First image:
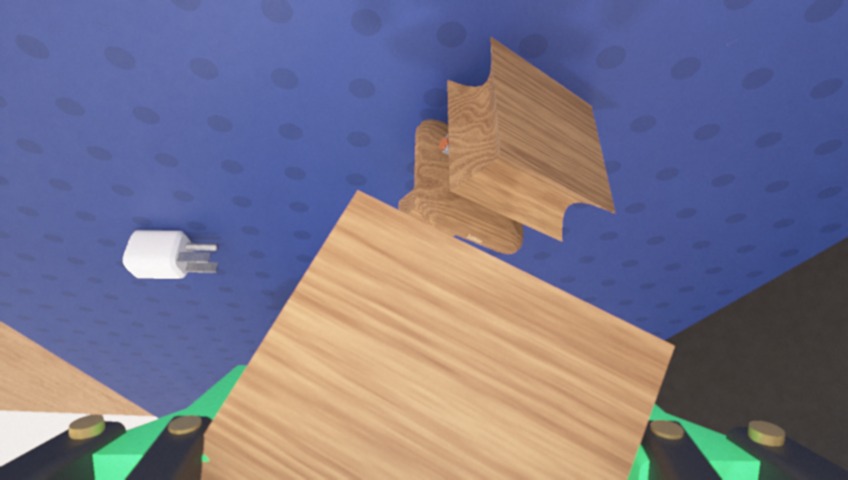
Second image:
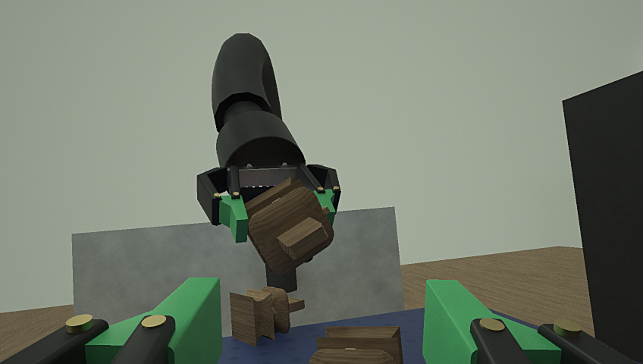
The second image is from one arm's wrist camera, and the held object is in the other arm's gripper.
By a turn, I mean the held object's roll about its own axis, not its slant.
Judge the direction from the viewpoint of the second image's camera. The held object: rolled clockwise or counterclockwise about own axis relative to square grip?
counterclockwise
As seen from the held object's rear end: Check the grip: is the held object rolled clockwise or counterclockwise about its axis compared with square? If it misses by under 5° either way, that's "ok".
clockwise
